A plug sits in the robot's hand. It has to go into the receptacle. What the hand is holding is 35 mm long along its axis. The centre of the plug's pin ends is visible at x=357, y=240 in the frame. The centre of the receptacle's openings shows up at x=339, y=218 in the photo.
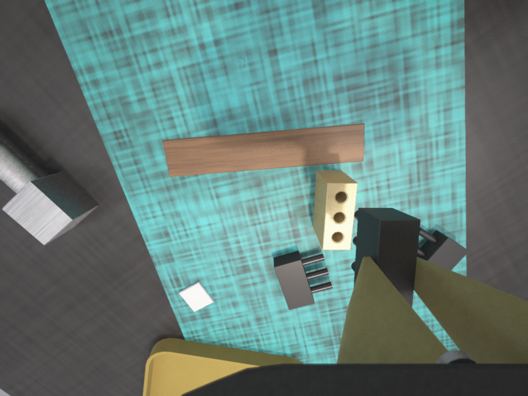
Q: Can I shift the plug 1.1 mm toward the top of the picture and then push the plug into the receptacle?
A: Not yet. That move goes the wrong way. Tilt the plug's tail end 8° toward the bottom of the picture, pivoting on its leading end. Move the plug 1.1 mm toward the bottom of the picture. Then slide it straight in.
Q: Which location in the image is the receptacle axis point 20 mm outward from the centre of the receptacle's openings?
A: x=350, y=233
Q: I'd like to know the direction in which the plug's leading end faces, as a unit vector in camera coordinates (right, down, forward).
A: [-0.01, -0.17, 0.99]
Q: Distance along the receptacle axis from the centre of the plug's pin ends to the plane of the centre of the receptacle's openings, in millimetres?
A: 29.9 mm
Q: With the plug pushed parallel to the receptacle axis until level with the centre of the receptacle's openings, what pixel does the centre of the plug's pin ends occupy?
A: x=340, y=216
